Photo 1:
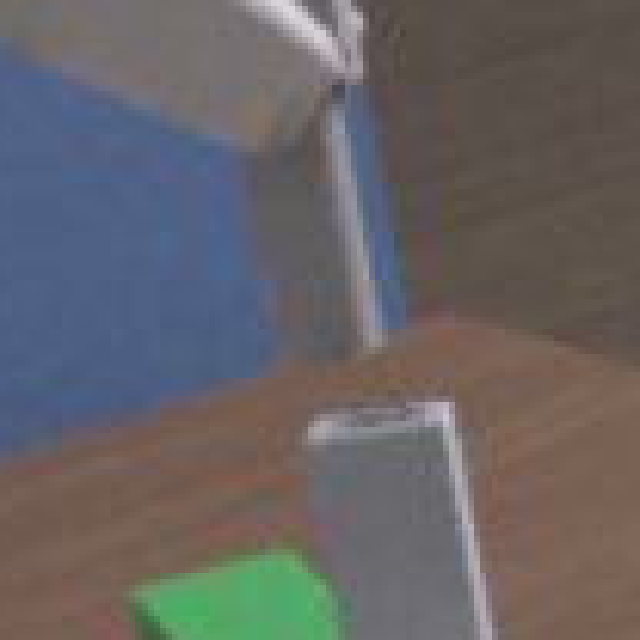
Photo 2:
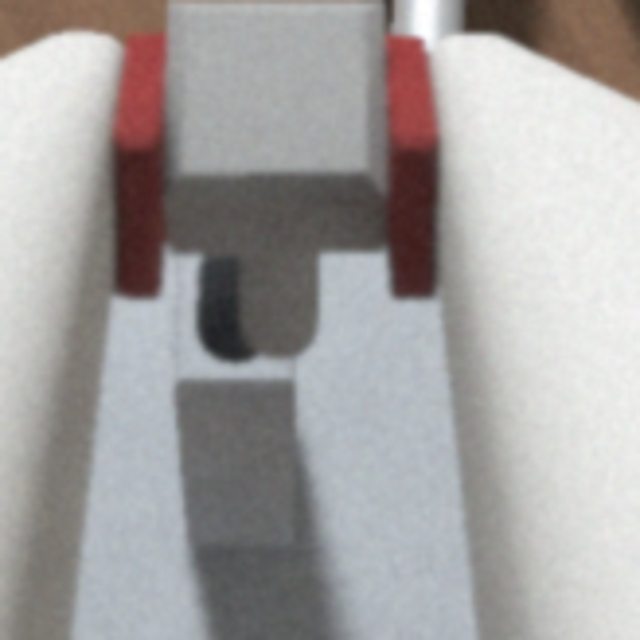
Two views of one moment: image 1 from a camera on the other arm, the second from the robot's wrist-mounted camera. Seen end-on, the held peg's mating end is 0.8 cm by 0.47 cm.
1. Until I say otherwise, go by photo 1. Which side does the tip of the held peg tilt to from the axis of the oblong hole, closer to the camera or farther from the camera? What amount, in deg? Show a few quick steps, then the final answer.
If it were straight, the held peg would be seen about 81° from end-on
It's seen about 81° from end-on
Its tail end leans 81 - 81 = 0°
Answer: 0°

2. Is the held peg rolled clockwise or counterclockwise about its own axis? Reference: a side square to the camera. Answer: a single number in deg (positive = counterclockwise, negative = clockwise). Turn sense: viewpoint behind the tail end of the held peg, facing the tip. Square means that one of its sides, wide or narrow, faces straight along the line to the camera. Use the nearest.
-8

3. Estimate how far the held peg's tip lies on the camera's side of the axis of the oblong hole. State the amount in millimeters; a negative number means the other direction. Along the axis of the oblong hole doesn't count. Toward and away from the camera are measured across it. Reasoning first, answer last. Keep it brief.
Photo 1: tip at (330, 357), oblong hole at (376, 419)
Photo 2: tip at (280, 299), oblong hole at (235, 301)
Let g be the gap along the axis, d the offset away from photo 1's camera, and s the offset to the right in photo 1
s ≈ -2.5 mm
In photo 1 it looks 5.2 mm out along the axis: 0.98 g + 0.18 d = 5.2
In photo 2 it looks 2.7 mm across the axis (right is positive): -1.0 d - 0.09 s = 2.7
Solving: g = 5.8 mm, d = -2.5 mm
Answer: 2.5
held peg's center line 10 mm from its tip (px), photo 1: (306, 225)
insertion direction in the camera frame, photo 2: [-0.02, 0.44, 0.90]
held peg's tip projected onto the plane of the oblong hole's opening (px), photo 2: (279, 334)
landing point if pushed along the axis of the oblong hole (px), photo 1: (344, 430)

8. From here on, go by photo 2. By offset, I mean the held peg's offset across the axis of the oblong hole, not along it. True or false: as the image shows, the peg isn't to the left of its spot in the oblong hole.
True

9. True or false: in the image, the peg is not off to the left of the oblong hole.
True
